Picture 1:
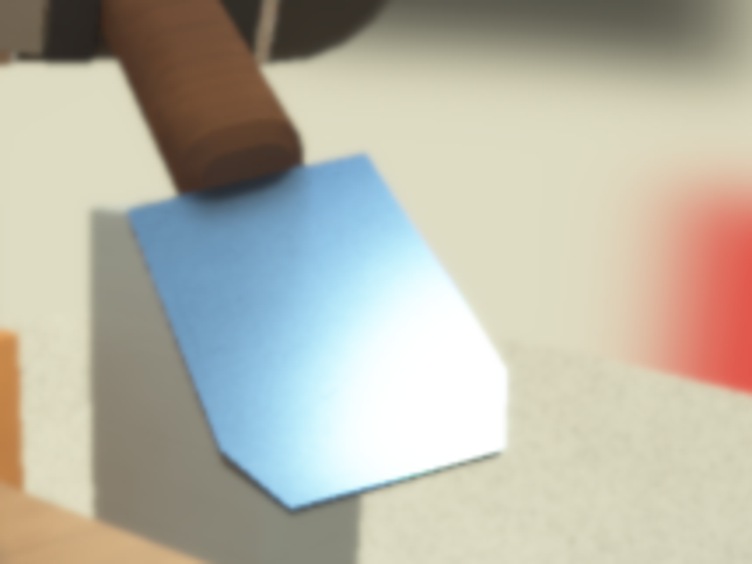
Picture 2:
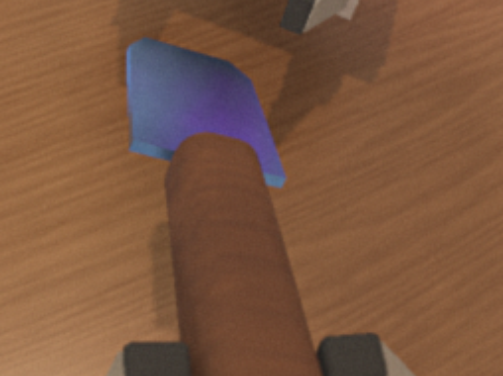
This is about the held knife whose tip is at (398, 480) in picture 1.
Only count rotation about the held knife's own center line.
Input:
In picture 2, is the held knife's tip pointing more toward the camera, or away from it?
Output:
away
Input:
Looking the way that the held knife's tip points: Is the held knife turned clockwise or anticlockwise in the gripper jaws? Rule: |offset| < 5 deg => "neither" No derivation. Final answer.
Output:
clockwise
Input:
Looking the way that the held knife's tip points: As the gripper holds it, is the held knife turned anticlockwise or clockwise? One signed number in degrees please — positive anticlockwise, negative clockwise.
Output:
-16
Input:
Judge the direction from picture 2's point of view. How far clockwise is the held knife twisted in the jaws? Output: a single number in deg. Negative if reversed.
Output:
16
